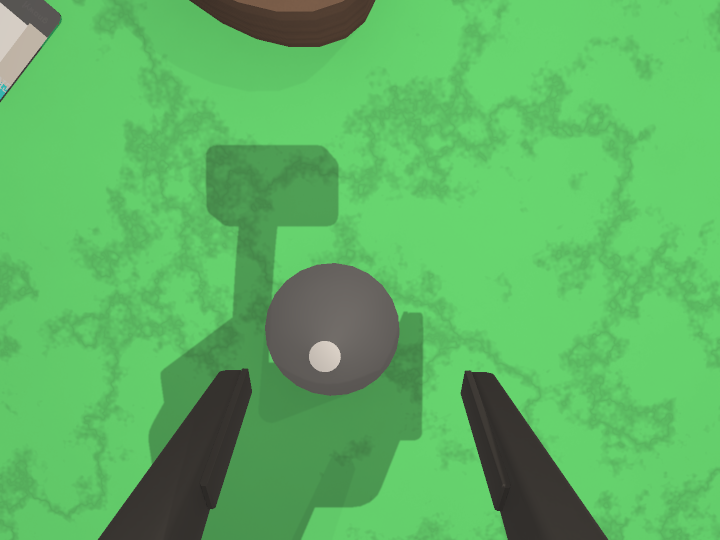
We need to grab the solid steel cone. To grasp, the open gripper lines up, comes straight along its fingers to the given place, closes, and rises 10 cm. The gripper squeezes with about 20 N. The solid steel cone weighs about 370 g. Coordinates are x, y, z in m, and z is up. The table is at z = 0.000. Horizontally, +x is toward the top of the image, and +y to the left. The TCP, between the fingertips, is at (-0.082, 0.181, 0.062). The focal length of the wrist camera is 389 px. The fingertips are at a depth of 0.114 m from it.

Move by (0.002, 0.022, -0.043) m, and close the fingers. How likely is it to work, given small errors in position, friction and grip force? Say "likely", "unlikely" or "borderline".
borderline
